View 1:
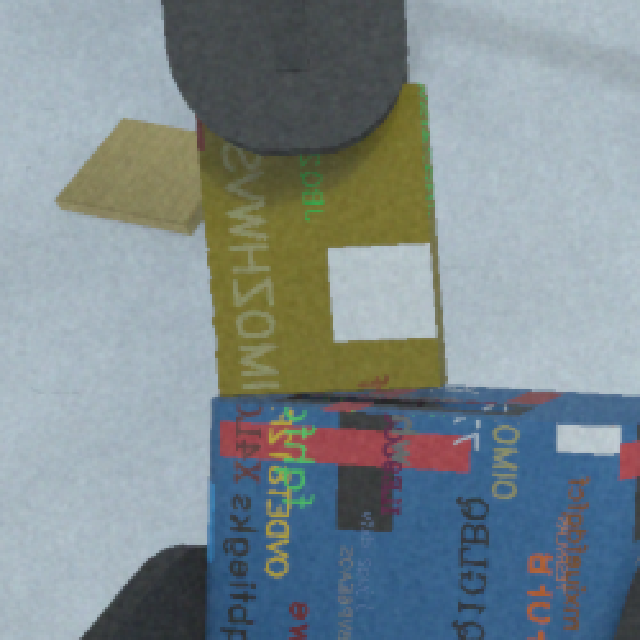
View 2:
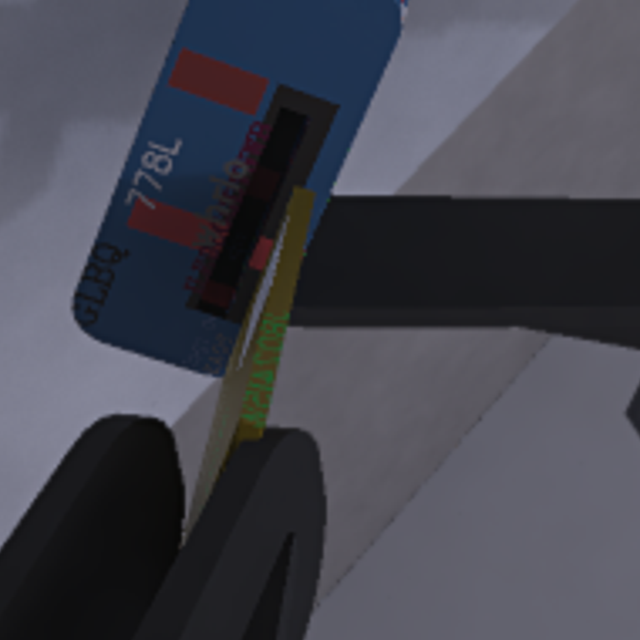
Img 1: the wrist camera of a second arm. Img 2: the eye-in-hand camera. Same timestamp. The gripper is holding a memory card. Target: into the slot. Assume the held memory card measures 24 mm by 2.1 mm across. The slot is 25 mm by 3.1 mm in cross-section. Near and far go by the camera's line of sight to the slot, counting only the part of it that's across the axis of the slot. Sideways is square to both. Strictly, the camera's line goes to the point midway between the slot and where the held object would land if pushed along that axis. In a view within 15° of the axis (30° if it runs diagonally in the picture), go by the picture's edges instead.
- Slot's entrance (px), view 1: x=399, y=402
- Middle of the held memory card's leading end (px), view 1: x=333, y=390
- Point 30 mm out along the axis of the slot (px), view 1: x=407, y=128
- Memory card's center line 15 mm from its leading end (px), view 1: x=322, y=250
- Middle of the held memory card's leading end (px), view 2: x=270, y=280
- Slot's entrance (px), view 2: x=252, y=215
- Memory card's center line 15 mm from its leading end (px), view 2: x=245, y=384
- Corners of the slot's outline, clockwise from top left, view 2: x=281, y=106, x=312, y=117, x=225, y=319, x=195, y=309
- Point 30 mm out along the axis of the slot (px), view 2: x=187, y=404
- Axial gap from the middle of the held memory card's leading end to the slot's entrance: 1.6 mm
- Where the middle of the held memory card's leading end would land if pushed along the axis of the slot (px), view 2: x=272, y=271
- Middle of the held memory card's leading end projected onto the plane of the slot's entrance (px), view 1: x=333, y=405
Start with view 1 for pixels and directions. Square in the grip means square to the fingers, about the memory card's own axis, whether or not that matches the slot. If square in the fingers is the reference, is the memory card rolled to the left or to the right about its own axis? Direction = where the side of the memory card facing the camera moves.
Left
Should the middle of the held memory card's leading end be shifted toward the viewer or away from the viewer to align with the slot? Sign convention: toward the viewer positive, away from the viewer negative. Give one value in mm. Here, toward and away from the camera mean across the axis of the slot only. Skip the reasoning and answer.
-1.2
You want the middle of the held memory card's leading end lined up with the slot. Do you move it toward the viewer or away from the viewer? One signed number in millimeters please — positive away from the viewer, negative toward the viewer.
1.2
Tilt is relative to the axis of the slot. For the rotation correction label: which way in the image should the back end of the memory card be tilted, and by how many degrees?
Right, 6°
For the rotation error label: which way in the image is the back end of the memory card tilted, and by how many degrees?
Left, 6°
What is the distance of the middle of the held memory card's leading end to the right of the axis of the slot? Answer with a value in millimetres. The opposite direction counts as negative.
-6.6
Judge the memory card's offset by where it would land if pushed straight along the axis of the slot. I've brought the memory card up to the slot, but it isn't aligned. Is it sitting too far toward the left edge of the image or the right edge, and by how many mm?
The left edge, 6.6 mm
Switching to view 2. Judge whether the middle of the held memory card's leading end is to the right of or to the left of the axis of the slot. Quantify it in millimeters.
Right, 3.6 mm
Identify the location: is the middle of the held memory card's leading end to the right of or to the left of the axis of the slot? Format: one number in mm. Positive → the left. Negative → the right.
-3.6
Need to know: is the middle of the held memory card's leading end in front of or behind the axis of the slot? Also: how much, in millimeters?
Behind, 5.7 mm
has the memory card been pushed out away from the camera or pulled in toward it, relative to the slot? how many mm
pushed out away from the camera, 5.7 mm
